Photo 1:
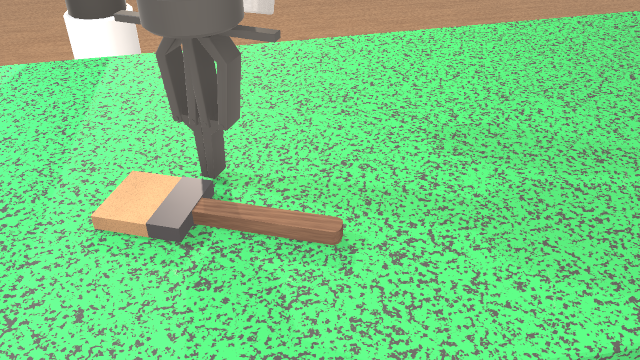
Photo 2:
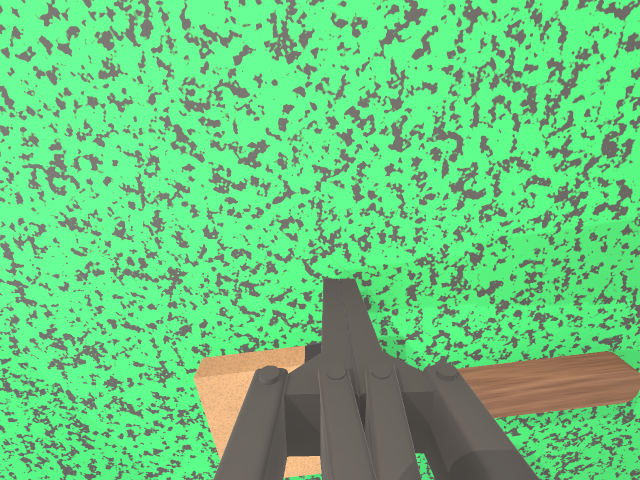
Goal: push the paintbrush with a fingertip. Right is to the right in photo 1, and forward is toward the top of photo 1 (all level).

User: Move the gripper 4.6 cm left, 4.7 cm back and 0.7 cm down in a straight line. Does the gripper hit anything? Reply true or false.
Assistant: true
